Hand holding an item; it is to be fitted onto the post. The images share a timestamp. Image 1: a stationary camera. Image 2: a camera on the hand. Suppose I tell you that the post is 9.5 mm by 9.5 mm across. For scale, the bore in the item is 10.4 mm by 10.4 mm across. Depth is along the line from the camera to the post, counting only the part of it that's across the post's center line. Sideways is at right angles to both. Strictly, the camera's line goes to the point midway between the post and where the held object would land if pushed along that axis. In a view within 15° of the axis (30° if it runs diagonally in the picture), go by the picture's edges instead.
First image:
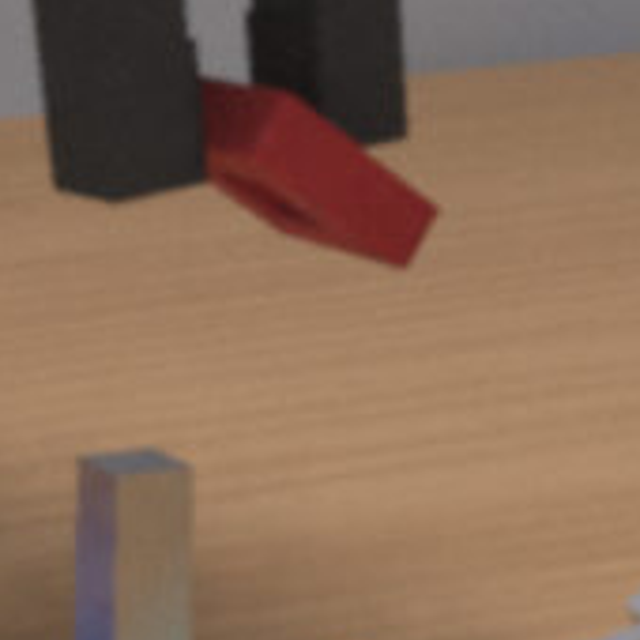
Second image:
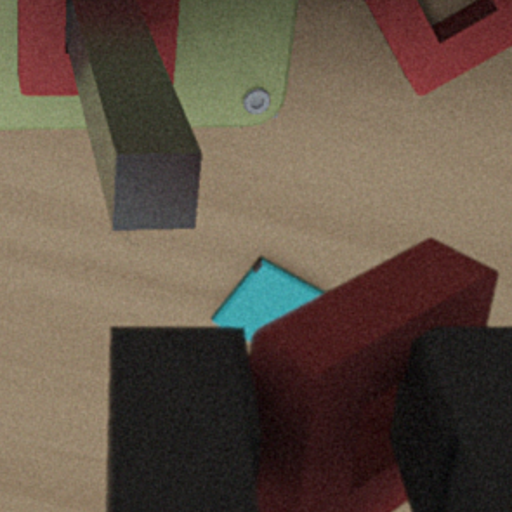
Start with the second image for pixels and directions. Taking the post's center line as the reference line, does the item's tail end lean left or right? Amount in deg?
29° right

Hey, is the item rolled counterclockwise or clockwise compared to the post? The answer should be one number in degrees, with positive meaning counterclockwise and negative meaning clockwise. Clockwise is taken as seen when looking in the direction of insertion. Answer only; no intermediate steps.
3

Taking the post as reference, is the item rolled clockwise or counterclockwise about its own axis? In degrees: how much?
3° counterclockwise

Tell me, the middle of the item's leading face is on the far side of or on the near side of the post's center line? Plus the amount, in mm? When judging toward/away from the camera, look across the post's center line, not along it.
9.9 mm to the far side

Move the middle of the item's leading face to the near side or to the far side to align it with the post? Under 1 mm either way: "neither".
near side

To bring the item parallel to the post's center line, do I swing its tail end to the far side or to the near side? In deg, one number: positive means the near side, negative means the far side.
14

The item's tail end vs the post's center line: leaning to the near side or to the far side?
far side

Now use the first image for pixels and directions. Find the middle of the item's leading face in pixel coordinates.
[267, 199]

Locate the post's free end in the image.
[135, 461]

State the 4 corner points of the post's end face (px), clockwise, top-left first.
[77, 456], [152, 447], [194, 467], [117, 476]

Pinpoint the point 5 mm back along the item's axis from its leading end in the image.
[290, 157]

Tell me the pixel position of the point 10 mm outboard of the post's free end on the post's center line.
[137, 371]

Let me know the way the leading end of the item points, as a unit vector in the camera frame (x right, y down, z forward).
[-0.49, 0.87, 0.02]

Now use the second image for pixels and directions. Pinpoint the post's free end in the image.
[156, 192]

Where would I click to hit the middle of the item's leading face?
[332, 385]

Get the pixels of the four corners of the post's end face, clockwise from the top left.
[116, 154], [202, 153], [195, 228], [112, 231]

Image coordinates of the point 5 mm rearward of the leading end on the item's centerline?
[374, 413]

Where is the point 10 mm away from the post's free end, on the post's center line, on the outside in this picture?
[171, 238]

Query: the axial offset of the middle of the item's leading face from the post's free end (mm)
28.6

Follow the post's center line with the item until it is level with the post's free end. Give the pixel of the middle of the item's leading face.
[260, 232]

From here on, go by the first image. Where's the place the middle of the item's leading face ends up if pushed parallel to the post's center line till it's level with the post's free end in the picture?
[258, 461]

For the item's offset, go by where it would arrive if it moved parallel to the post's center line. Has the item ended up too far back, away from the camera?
Yes

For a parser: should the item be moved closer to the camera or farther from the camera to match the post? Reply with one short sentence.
It should be moved closer to the camera.

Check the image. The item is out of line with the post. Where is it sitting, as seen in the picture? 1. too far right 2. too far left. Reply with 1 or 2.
1

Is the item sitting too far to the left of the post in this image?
No
